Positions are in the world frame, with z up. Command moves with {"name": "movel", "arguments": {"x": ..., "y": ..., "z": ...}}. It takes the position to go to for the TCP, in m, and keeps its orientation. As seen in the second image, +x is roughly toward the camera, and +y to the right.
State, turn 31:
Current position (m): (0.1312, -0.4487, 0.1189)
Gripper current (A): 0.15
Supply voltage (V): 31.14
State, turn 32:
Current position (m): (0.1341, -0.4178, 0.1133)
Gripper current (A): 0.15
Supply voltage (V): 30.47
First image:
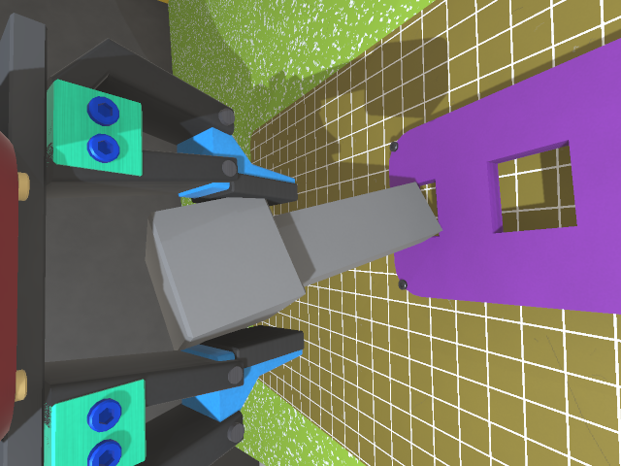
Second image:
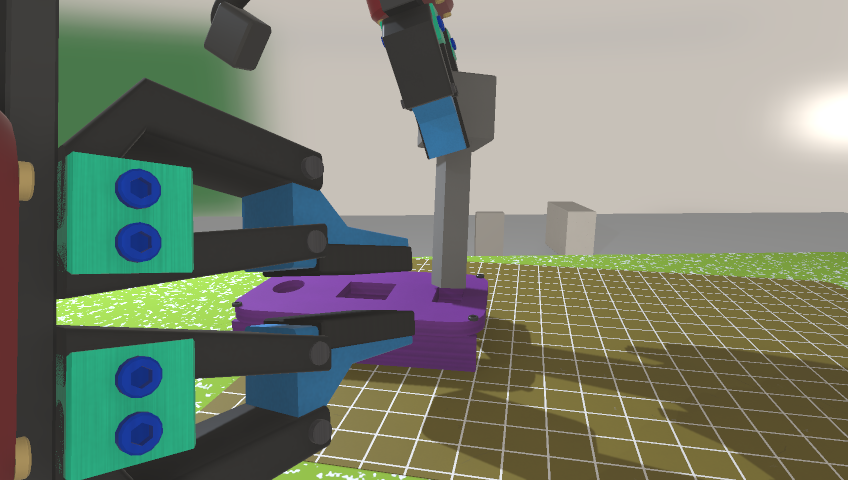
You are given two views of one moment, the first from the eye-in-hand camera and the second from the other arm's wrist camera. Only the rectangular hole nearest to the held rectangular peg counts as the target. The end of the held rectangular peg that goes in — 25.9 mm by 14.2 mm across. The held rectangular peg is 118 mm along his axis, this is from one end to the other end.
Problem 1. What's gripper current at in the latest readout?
0.15 A

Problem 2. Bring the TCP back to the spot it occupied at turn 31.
{"name": "movel", "arguments": {"x": 0.1312, "y": -0.4487, "z": 0.1189}}
